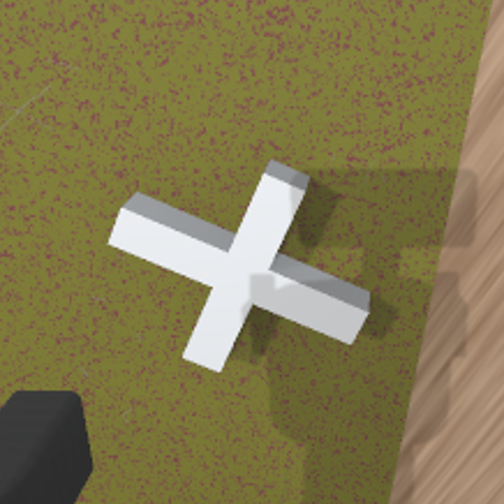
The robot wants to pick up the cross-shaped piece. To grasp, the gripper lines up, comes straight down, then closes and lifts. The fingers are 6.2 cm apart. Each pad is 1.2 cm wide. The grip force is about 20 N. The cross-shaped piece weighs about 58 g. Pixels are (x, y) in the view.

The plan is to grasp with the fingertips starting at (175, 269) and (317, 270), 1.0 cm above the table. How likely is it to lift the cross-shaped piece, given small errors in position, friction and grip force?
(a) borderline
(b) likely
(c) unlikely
c
